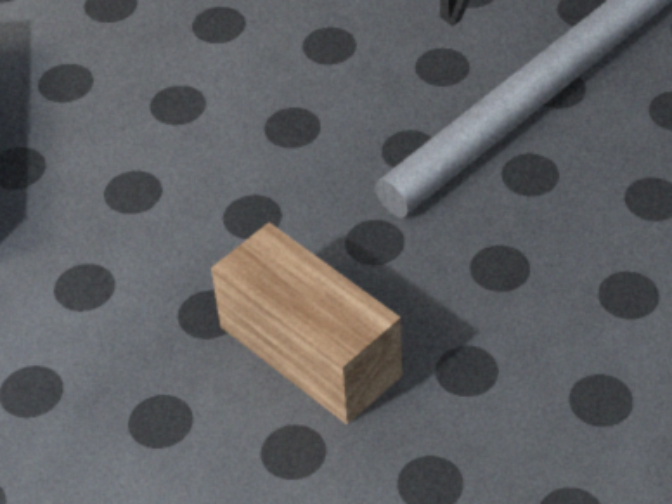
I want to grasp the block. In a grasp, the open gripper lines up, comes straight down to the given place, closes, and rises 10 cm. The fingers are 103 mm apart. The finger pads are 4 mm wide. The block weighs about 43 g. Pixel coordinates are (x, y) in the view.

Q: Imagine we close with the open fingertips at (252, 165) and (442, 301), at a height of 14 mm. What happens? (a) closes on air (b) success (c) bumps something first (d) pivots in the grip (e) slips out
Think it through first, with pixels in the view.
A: Way in: clear.
Between the pads: nothing. They close 26 mm to the side of it.
Answer: a
